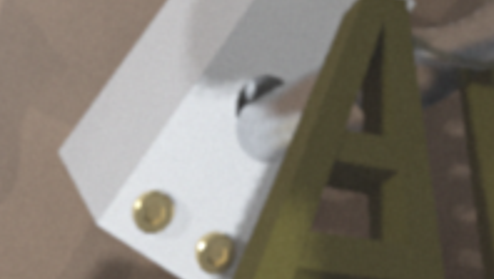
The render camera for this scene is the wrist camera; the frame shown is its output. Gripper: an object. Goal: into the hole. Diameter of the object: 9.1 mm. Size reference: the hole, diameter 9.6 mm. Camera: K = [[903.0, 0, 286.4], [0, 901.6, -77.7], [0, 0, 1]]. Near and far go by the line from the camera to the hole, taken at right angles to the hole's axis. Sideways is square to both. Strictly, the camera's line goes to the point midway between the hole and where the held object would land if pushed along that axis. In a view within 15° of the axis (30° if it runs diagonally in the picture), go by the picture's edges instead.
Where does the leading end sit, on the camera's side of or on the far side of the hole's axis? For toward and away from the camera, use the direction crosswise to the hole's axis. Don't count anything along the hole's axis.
camera's side

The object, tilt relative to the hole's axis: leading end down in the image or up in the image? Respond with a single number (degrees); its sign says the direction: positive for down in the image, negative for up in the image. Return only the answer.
19

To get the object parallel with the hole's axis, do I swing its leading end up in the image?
yes

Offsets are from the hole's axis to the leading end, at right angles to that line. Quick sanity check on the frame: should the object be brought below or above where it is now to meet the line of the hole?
Above

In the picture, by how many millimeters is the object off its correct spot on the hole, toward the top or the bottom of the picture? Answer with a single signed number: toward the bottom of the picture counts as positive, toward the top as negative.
+3.3 mm

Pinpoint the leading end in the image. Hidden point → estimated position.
[263, 132]

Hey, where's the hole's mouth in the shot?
[265, 107]

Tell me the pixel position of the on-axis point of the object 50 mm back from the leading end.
[455, 46]

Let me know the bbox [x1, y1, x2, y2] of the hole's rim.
[235, 75, 295, 139]

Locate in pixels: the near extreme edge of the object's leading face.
[241, 121]

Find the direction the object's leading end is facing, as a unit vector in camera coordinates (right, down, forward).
[-0.39, 0.36, 0.85]

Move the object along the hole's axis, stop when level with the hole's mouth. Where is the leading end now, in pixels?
[251, 125]
